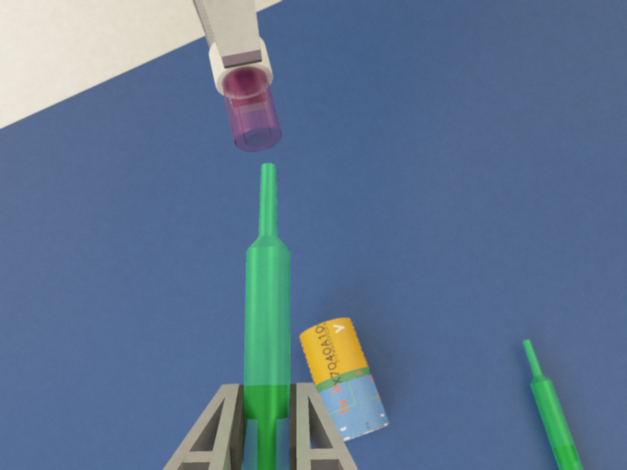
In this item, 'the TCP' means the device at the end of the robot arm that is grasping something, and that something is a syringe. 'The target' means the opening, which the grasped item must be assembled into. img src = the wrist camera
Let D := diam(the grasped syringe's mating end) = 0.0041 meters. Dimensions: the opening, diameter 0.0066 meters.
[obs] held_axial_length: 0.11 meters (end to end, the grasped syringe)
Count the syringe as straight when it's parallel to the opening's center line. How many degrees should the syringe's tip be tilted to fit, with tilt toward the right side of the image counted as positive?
-13°
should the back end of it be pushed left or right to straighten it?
right
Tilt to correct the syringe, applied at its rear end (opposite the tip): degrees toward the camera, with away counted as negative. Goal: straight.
4°
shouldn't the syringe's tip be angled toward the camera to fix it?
no
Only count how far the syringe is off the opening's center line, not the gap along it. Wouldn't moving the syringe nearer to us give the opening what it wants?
No
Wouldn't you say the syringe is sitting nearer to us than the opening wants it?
Yes
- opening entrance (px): [258, 140]
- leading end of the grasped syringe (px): [268, 166]
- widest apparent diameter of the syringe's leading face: 15 px
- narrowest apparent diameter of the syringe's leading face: 6 px
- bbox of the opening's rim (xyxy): [245, 132, 271, 147]
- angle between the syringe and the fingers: 54°
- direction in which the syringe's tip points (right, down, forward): [-0.02, -0.97, 0.25]
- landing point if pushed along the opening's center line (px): [257, 121]
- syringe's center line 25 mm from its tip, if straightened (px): [294, 271]
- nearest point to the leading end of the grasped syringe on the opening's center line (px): [268, 182]
